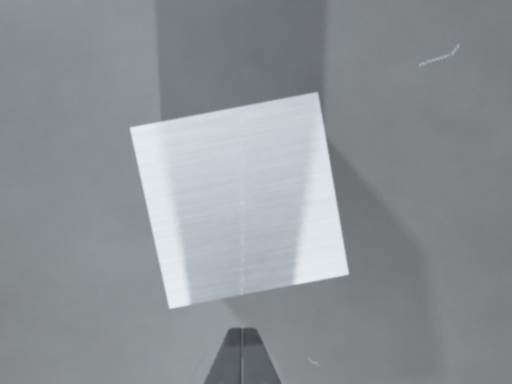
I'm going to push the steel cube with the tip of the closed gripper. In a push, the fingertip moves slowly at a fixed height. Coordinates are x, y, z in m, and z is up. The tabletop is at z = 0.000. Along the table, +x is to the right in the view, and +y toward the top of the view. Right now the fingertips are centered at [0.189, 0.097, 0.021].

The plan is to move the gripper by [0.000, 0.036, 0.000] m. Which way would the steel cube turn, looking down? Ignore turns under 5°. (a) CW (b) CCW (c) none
c

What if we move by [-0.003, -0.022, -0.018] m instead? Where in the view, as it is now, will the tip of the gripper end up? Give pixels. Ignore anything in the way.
[235, 364]

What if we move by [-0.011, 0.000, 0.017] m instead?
[209, 353]

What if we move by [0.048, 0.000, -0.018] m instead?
[361, 313]
